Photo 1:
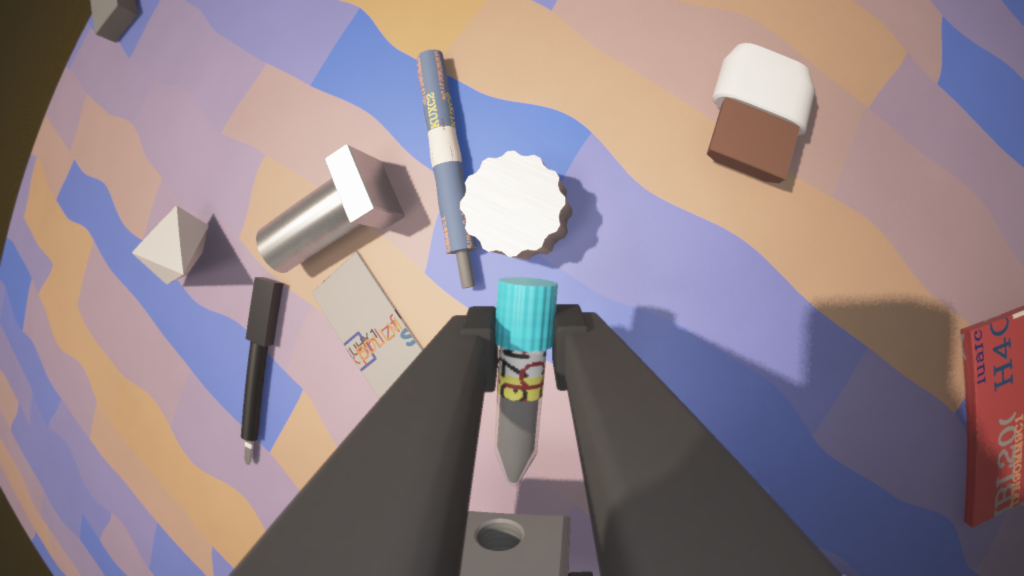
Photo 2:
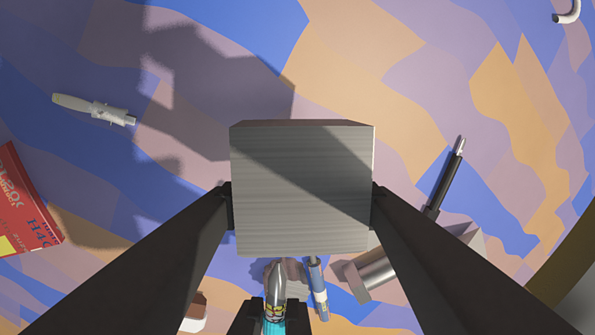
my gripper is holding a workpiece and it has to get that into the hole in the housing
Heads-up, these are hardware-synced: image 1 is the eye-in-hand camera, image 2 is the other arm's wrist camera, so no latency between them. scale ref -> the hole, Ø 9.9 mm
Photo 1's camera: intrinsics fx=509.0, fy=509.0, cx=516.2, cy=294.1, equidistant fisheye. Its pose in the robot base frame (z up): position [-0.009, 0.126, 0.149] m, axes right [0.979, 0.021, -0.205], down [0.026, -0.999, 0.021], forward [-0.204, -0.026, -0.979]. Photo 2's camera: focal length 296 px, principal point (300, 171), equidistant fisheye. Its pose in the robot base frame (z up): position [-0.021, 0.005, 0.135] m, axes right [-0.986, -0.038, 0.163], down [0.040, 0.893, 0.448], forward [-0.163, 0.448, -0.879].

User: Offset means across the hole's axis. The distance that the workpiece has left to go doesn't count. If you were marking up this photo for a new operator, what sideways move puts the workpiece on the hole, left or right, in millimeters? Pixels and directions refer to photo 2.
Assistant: Right, 3.4 mm

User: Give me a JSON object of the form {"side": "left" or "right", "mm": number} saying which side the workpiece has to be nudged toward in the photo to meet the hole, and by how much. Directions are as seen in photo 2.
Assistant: {"side": "right", "mm": 3.4}

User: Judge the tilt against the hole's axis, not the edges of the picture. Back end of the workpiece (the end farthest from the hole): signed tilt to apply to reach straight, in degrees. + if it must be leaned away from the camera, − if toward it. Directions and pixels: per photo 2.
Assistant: -5°

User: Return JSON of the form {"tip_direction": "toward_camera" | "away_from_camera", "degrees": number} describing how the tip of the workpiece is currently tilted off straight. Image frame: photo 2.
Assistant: {"tip_direction": "toward_camera", "degrees": 5}

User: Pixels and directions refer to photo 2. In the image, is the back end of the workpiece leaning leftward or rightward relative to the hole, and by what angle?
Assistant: Leftward, 5°

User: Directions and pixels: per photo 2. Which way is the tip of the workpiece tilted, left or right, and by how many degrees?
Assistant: Right, 5 degrees
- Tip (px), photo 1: (512, 484)
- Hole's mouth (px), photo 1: (499, 534)
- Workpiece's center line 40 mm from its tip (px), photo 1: (527, 290)
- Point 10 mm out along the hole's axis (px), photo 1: (497, 499)
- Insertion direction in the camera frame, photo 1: [0.03, 0.97, 0.25]
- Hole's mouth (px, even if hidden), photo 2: (286, 227)
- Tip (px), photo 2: (278, 261)
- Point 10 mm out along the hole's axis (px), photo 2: (287, 251)
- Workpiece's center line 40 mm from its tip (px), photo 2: (274, 329)
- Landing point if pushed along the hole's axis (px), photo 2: (277, 228)
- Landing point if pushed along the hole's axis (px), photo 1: (514, 535)
